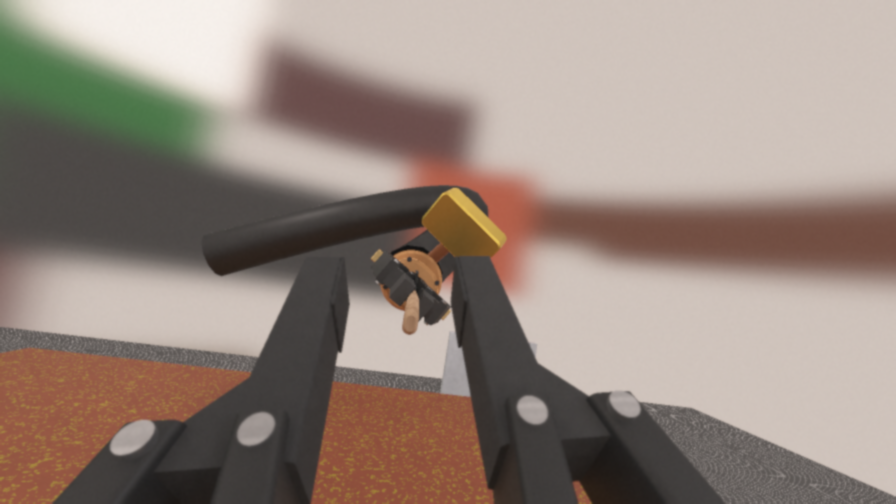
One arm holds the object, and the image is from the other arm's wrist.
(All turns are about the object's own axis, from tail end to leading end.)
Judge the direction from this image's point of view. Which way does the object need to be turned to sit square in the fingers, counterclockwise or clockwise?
clockwise

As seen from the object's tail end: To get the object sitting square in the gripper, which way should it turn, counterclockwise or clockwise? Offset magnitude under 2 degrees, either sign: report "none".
counterclockwise

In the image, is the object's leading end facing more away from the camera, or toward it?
toward
